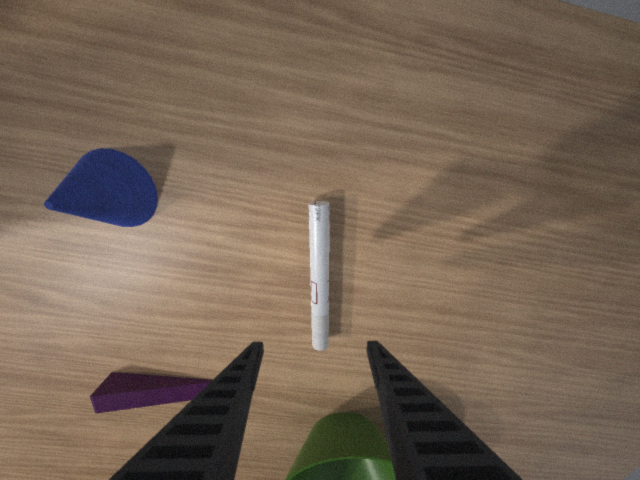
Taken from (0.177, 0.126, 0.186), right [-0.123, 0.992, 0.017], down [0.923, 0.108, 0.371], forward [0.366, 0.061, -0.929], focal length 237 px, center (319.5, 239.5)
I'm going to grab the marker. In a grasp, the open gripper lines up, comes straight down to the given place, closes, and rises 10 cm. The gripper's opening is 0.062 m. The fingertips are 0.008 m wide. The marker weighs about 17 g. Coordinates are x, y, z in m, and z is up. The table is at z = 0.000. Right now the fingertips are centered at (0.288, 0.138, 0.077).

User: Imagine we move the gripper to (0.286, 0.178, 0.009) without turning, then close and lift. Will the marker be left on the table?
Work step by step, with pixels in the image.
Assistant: Open fingertips: (325, 286) and (395, 286)
Their height above the table: 0.009 m
Way in: a finger hits the marker at (320, 294).
Answer: Yes.

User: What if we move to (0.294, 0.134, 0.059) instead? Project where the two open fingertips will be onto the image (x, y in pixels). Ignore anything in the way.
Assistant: (262, 331) and (353, 331)

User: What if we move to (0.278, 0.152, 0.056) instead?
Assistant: (290, 311) and (382, 311)

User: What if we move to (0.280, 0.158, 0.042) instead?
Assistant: (301, 302) and (385, 301)

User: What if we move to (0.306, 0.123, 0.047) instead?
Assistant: (249, 331) and (333, 331)

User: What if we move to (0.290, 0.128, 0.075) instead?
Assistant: (246, 345) and (348, 344)

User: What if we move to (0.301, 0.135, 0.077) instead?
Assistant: (257, 362) and (357, 361)

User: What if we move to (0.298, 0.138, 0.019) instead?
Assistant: (277, 301) and (350, 301)
